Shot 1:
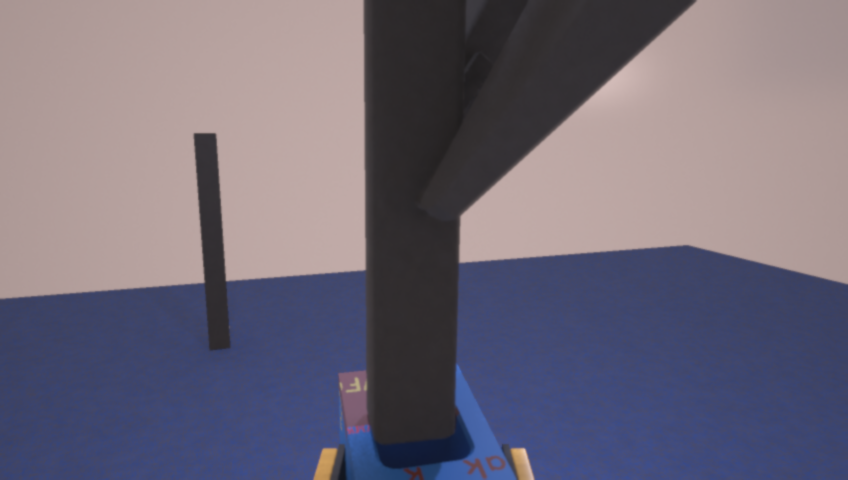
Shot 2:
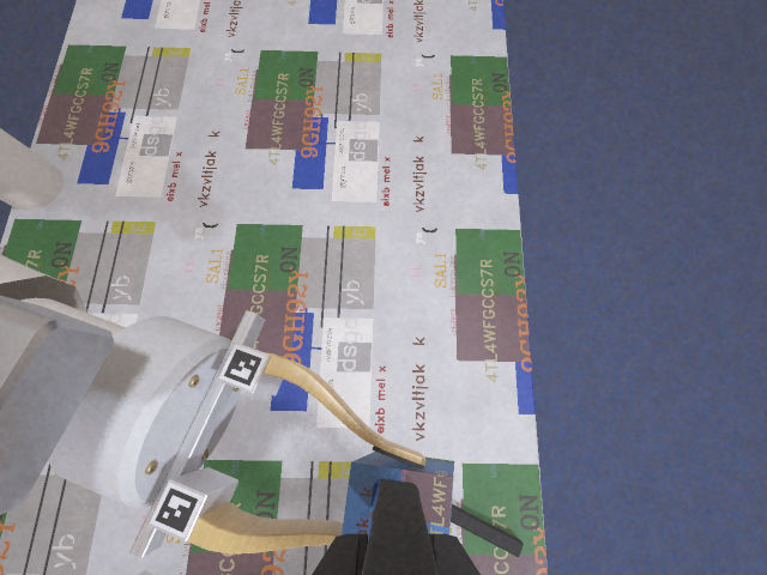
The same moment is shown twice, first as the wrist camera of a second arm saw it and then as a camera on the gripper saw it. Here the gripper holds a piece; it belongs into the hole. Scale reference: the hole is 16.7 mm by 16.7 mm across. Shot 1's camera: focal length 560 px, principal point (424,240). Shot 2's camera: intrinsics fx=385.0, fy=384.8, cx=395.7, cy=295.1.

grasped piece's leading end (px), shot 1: (408,422)
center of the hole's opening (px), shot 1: (419,430)
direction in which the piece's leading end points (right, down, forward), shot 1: [-0.01, 0.98, 0.20]
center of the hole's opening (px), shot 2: (394,506)
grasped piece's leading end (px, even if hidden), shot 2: (396,502)
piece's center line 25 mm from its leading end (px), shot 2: (396,522)
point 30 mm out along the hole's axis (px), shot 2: (378,528)
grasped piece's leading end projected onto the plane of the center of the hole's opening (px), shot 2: (397,501)
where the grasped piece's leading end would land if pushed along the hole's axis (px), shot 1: (408,428)

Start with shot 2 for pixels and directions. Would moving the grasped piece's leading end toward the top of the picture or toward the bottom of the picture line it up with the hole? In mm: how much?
1.7 mm down

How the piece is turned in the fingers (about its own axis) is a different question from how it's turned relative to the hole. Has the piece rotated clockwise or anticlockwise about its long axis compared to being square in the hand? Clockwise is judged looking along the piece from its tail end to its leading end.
clockwise

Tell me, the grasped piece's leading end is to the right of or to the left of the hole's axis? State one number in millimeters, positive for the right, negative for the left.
1.1

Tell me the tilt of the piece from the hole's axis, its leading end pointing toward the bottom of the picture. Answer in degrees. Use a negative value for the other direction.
-2

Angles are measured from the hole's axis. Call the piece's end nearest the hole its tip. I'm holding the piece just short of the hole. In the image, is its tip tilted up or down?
Up

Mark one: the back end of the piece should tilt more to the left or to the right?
left

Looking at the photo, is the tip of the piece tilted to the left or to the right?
To the left.

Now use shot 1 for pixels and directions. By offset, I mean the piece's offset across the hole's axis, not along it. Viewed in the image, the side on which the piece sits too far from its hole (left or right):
Left

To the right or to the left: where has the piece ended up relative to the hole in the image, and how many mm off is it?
To the left, 2.0 mm
